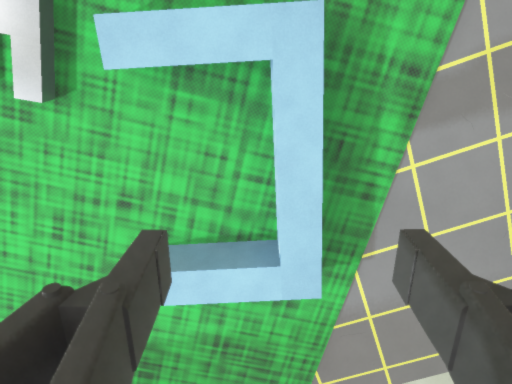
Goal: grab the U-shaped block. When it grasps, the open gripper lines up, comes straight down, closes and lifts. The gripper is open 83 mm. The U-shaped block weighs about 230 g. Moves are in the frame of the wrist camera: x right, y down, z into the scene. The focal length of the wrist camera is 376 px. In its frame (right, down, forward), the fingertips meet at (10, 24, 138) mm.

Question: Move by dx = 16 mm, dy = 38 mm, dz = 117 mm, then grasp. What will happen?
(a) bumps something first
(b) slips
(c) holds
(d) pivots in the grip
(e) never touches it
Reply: a

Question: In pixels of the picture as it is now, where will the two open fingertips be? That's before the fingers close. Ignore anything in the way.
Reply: (232, 283) and (354, 283)

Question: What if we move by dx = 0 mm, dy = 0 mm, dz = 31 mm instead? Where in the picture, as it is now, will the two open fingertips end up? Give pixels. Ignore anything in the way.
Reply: (185, 244) and (369, 244)

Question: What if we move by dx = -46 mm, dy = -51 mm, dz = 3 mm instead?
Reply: (50, 119) and (271, 119)

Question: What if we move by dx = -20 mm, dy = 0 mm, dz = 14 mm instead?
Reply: (128, 250) and (332, 249)

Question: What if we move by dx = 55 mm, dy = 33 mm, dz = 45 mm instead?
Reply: (303, 308) and (473, 307)

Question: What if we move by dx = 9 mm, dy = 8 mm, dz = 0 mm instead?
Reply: (195, 278) and (421, 277)

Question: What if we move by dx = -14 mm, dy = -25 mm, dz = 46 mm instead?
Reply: (163, 189) and (332, 189)

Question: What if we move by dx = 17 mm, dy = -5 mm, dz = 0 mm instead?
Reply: (216, 242) and (442, 241)
